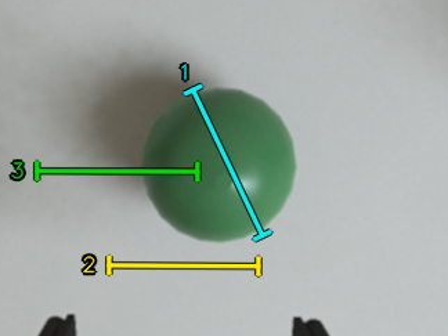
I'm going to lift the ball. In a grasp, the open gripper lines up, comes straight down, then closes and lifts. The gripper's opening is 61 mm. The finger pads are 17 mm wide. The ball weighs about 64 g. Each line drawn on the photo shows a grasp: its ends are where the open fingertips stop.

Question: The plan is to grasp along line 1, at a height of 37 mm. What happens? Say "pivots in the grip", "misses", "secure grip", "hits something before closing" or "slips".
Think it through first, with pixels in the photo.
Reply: Open fingertips: (193, 90) and (262, 235)
Way in: clear.
The fingers overlap it by 22 mm from their tips.
Width at the pads: 56 mm
Once gripped, the pads press on it about 10° from head-on.
Weight: about 64 g
Center of mass: (217, 166), 4 mm horizontally from the middle of where it's gripped
The pads can hold that.
Answer: secure grip
